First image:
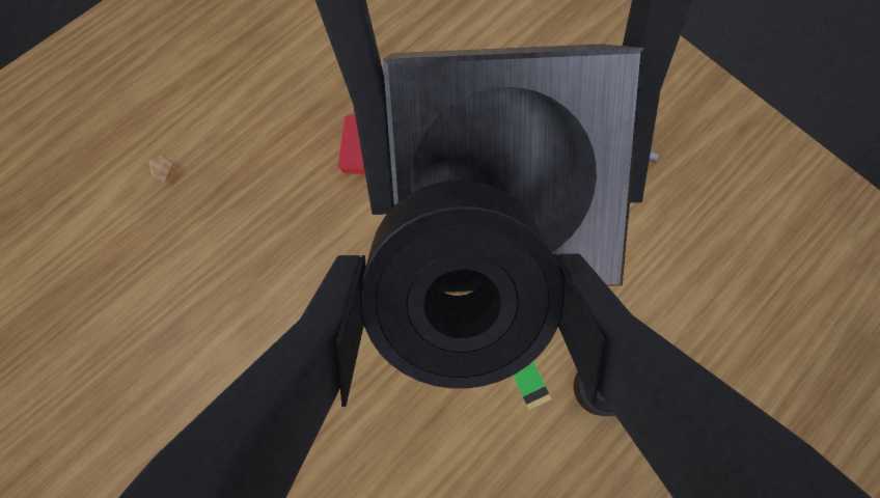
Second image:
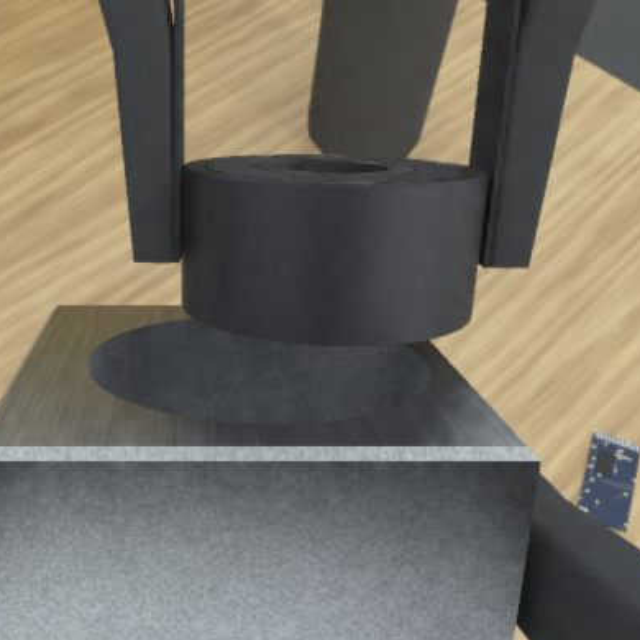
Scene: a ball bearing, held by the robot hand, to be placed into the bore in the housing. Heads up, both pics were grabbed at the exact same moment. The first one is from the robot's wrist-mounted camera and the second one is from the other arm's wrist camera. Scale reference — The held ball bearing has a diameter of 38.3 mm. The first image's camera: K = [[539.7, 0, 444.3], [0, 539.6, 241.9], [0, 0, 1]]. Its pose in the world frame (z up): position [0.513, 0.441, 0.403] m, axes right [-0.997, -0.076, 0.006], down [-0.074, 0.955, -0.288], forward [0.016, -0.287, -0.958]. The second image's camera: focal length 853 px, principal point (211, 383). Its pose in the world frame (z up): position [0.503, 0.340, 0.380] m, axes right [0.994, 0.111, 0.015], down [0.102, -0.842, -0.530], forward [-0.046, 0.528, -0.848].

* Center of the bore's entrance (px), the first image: (503, 183)
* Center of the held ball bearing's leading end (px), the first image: (457, 265)
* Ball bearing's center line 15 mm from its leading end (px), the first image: (461, 297)
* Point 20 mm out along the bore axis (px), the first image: (518, 213)
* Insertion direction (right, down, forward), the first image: [-0.03, -0.37, 0.93]
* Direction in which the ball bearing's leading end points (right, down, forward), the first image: [-0.03, -0.37, 0.93]
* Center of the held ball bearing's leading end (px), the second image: (323, 304)
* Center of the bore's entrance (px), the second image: (256, 359)
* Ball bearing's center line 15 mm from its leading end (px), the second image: (330, 191)
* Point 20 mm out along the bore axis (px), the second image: (262, 183)
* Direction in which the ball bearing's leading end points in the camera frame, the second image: [-0.01, 0.94, 0.34]
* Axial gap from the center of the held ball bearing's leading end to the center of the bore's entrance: 2 mm
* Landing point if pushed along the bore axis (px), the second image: (323, 320)
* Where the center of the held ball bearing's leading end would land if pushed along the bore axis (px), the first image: (457, 261)
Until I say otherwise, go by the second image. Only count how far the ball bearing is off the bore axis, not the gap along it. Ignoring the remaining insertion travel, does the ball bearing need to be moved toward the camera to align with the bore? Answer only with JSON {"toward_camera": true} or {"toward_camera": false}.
{"toward_camera": true}
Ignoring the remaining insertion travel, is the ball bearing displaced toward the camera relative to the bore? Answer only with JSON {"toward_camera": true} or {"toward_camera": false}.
{"toward_camera": false}
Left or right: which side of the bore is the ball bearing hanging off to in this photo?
right
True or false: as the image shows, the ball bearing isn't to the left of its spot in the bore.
True
